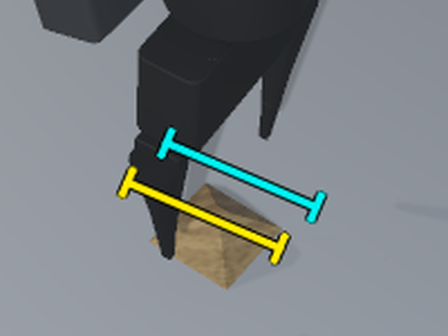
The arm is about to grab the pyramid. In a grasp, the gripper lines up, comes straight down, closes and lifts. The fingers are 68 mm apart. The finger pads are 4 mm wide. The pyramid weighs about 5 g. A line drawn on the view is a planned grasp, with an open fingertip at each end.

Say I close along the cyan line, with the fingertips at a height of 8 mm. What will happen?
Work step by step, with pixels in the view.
Open fingertips: (166, 143) and (316, 207)
Way in: clear.
Between the pads: nothing. They close 13 mm to the side of it.
Answer: The fingers miss it, and close on air.
